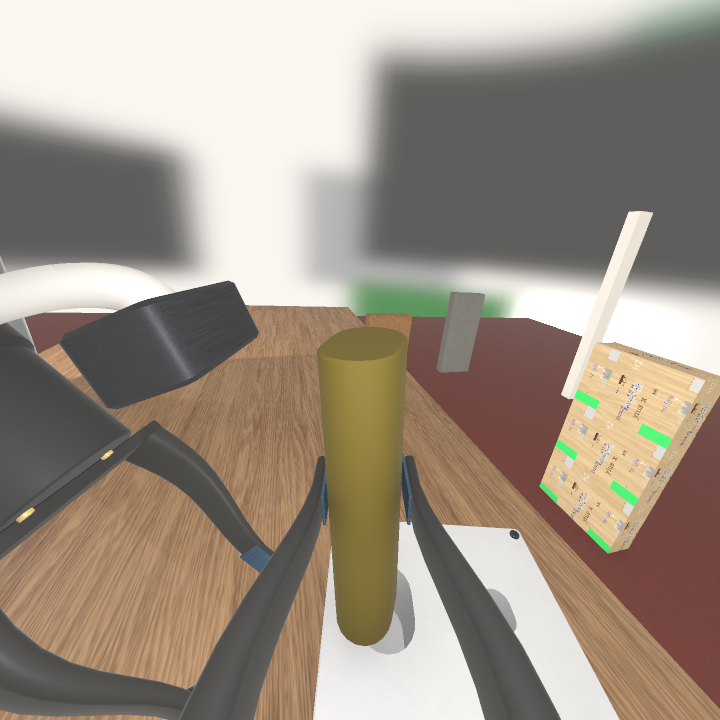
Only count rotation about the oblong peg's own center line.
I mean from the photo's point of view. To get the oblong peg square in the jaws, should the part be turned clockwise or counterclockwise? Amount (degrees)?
17° counterclockwise
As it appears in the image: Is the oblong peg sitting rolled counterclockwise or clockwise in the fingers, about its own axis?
Clockwise
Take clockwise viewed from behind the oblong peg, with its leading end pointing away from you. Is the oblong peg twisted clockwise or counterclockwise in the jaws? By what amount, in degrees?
17° clockwise
